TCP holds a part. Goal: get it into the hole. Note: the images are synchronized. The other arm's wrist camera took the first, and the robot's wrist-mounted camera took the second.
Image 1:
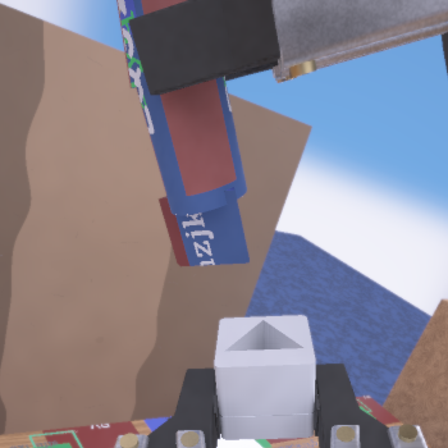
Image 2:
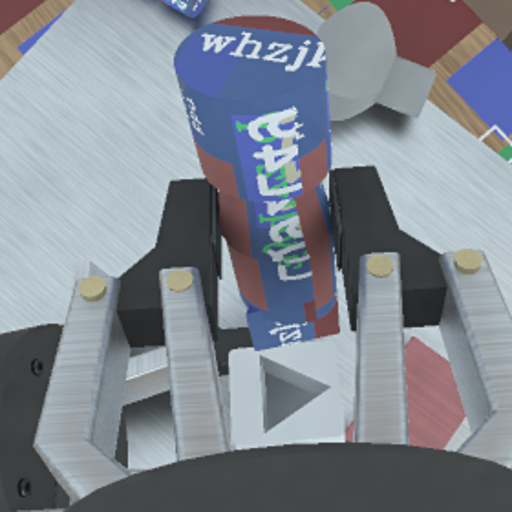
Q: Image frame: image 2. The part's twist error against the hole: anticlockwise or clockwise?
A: The twist error is clockwise.
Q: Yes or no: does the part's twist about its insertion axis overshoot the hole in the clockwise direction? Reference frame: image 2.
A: Yes
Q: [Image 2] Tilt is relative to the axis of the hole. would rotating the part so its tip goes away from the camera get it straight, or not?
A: yes
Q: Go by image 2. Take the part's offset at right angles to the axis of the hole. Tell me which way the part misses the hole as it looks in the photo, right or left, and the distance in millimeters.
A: Right, 6 millimeters
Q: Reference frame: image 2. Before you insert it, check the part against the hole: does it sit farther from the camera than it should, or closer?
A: Farther
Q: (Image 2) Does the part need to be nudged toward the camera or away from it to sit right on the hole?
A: Toward it
